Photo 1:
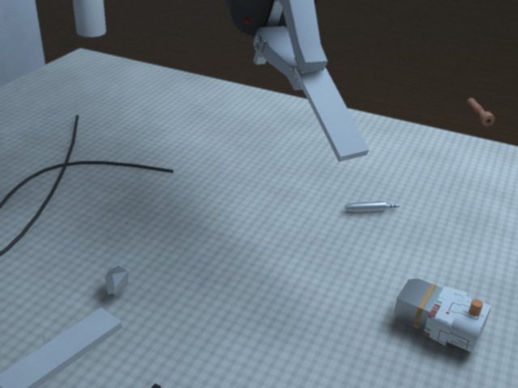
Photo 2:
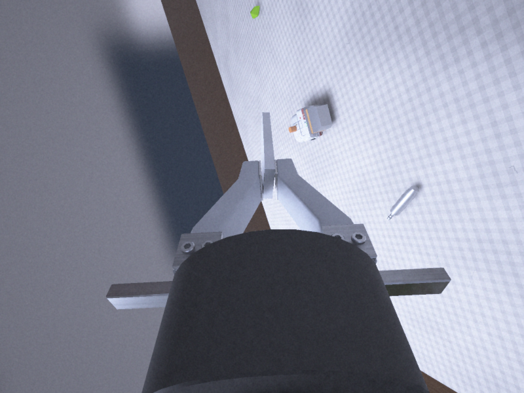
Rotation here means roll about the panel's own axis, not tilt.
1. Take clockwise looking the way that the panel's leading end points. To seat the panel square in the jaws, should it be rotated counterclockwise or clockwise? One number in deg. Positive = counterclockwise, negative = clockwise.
+7
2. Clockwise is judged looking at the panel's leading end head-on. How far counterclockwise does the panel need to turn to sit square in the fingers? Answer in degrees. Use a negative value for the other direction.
-7
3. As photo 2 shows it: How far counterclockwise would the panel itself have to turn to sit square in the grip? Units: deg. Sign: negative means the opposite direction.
+7
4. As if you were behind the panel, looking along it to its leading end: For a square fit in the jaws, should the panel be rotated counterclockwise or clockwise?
Counterclockwise
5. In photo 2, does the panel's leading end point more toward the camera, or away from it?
Away
